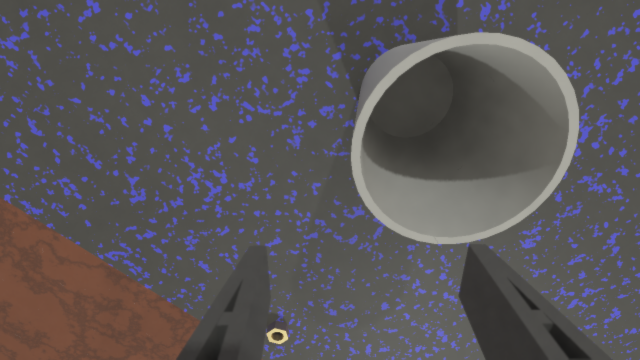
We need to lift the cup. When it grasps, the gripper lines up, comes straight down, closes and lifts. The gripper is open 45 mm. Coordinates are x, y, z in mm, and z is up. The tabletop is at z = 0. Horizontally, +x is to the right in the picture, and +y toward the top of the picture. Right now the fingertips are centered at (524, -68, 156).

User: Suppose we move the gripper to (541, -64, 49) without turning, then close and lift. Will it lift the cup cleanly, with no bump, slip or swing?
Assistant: Yes.

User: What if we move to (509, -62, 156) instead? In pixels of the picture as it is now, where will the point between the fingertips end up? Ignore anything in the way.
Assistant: (300, 248)

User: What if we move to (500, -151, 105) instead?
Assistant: (291, 342)

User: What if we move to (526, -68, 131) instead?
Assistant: (364, 216)

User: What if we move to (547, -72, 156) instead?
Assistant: (462, 283)

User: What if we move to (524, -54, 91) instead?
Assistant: (348, 126)

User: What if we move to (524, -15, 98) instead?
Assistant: (354, 13)
